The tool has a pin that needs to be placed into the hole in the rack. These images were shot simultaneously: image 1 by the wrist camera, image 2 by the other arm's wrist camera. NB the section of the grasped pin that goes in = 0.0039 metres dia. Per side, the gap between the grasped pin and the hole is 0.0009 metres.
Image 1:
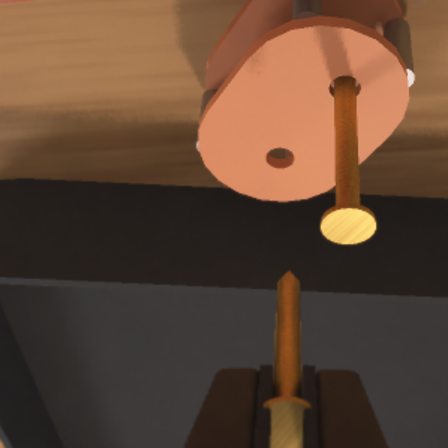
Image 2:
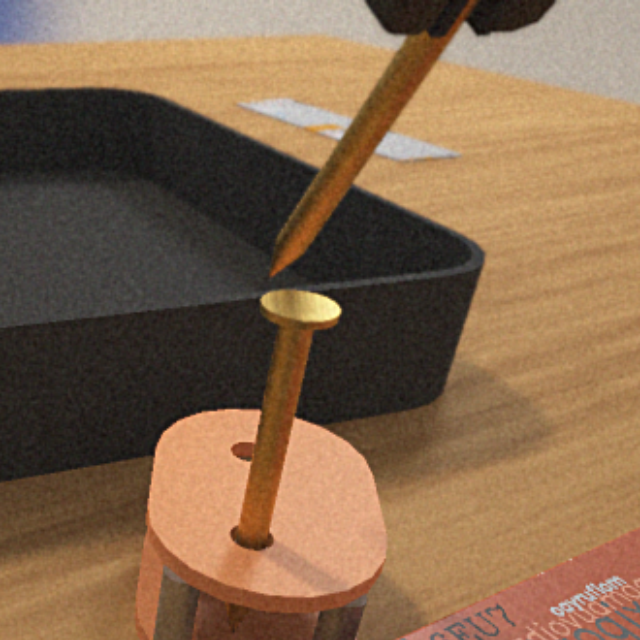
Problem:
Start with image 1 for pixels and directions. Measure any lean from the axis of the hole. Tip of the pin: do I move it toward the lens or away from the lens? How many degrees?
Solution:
Toward the lens, 30°

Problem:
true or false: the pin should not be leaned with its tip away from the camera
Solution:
true

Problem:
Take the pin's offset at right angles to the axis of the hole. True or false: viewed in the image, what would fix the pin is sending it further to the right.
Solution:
False

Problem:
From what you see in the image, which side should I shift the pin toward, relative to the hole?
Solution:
The left

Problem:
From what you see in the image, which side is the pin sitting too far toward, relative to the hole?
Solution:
The right
